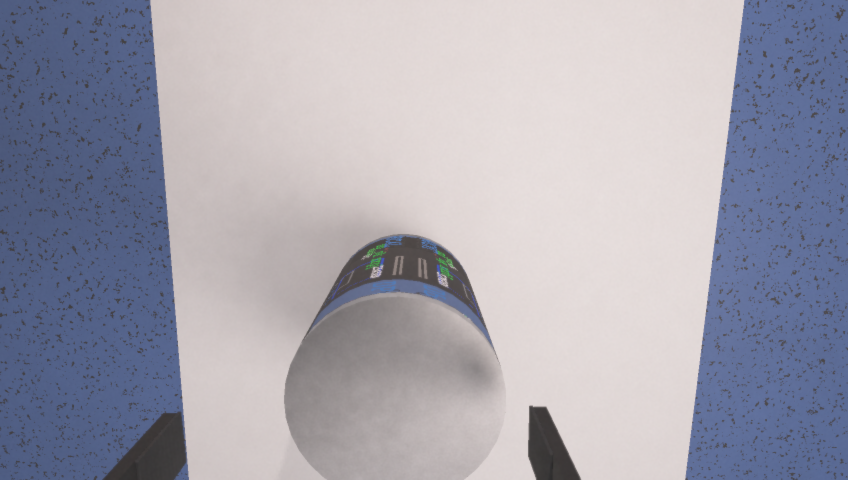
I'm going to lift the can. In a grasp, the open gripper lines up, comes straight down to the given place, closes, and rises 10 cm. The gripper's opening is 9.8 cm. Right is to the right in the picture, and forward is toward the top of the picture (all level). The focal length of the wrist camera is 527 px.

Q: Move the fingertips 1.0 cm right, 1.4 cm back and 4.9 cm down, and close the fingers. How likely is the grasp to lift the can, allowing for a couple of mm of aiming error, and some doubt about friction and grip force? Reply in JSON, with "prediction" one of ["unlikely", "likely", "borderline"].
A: {"prediction": "likely"}

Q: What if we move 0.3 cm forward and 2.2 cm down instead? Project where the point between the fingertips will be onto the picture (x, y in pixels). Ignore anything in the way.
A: [364, 389]

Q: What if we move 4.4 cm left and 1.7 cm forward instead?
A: [195, 378]
